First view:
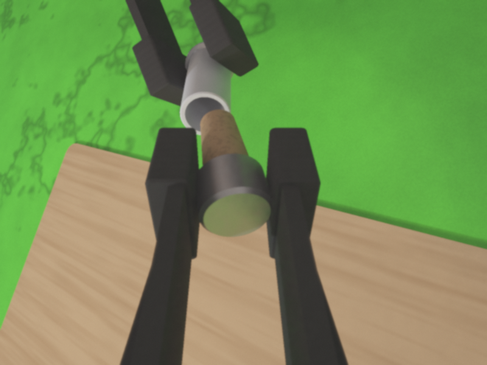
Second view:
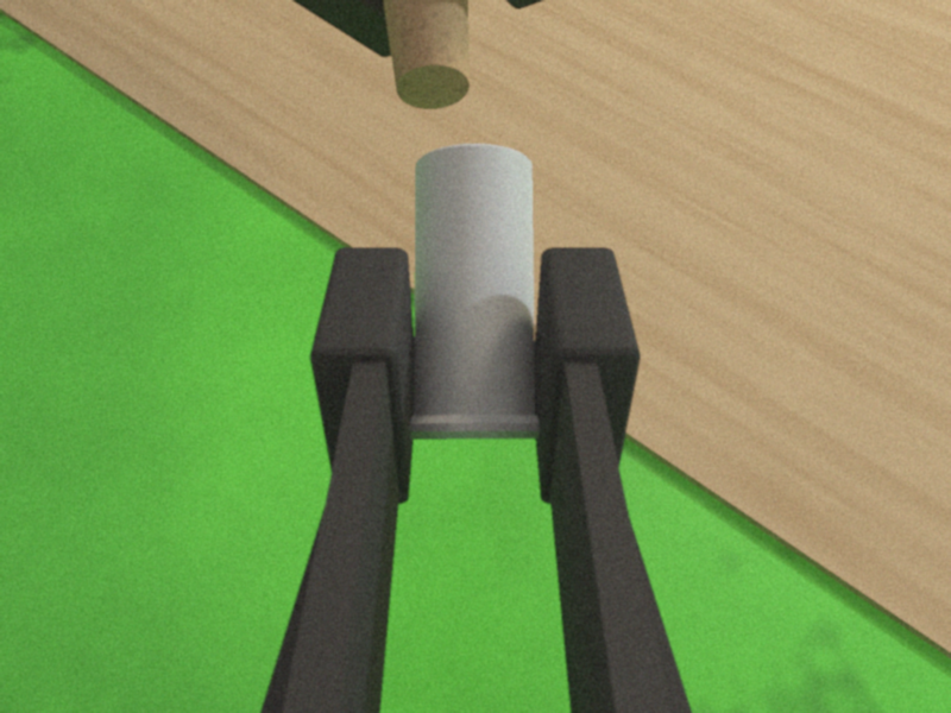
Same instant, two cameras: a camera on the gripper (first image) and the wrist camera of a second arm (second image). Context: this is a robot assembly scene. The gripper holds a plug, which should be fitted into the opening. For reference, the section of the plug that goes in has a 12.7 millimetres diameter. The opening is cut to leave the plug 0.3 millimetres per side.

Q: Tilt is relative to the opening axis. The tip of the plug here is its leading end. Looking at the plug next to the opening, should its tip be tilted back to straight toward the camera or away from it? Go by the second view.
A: Its tip should be tilted back away from the camera.
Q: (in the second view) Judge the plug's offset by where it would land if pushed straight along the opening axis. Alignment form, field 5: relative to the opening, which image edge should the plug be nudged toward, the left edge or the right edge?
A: Right edge
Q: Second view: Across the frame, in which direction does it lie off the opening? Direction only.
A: left
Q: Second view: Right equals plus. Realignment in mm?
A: 6 mm
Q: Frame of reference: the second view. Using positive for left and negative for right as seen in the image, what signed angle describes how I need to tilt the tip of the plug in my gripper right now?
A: 4°
